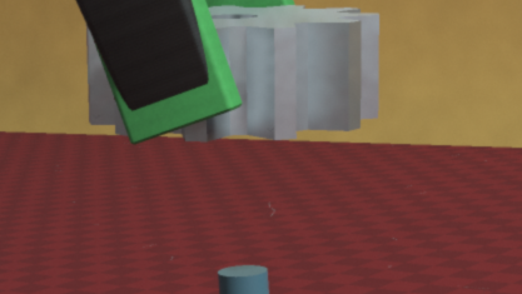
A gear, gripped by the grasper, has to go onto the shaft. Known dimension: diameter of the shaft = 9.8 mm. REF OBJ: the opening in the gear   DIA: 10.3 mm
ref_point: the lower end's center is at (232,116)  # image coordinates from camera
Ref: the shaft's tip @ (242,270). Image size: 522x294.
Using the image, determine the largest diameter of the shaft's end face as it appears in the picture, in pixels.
50
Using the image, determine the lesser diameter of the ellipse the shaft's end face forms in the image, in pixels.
11
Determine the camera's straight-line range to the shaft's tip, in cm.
26.6 cm
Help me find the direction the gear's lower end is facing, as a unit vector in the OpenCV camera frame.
[0.03, 0.98, 0.19]
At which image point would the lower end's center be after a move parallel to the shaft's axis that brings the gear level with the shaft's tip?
(243,270)
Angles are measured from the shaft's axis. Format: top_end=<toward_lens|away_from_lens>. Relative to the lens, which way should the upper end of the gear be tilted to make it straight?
top_end=away_from_lens
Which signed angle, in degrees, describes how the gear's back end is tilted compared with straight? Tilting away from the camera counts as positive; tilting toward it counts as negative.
-3°
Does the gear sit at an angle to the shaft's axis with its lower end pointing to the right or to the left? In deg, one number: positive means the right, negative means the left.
-3
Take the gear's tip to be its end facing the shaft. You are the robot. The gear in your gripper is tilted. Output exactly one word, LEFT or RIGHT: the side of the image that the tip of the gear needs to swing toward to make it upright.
RIGHT
